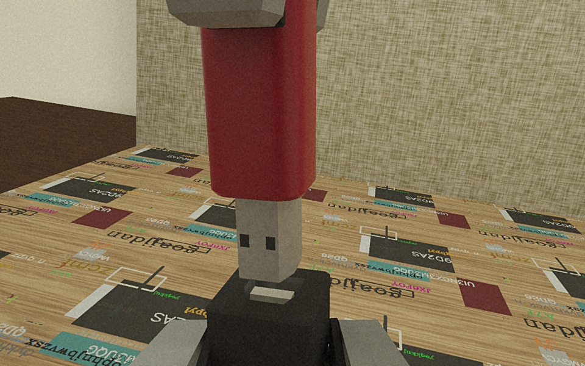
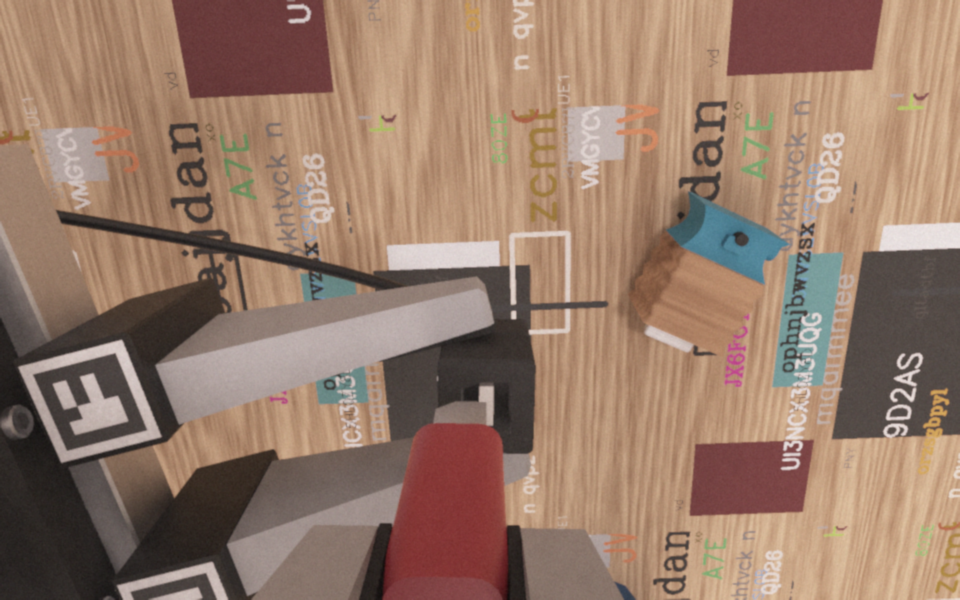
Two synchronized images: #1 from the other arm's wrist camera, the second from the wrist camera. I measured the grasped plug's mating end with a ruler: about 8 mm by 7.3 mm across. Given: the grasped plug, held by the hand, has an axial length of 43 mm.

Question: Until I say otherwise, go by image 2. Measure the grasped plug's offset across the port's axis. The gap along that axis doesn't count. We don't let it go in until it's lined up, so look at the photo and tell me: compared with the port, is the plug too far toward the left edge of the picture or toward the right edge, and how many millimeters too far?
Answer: Toward the left edge, 3.6 mm
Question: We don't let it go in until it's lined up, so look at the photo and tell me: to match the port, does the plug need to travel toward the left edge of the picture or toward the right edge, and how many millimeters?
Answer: Toward the right edge, 3.6 mm
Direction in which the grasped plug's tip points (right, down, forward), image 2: [0.01, -0.24, 0.97]
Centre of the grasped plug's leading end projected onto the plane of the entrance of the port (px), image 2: (462, 412)
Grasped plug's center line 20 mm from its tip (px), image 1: (263, 125)
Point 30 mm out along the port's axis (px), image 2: (485, 515)
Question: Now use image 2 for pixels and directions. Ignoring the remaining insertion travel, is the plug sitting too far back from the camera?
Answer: Yes.
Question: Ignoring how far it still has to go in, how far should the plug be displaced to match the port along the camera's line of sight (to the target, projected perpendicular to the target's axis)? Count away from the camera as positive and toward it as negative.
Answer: -0.8 mm
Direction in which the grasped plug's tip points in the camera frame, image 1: [0.01, 0.96, 0.29]
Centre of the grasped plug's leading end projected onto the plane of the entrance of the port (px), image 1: (268, 301)
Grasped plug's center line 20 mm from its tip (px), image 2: (454, 497)
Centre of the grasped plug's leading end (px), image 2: (460, 426)
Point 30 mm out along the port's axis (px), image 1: (266, 85)
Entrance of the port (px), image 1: (272, 287)
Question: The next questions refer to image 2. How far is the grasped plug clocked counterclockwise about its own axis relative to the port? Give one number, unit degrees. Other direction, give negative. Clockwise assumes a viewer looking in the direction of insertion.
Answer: 0
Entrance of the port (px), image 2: (486, 408)
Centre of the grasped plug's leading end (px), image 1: (267, 268)
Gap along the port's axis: 5.2 mm
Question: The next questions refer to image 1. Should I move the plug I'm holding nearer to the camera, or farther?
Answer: I should move it farther.
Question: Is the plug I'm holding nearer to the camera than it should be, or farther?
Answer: It's nearer than it should be.
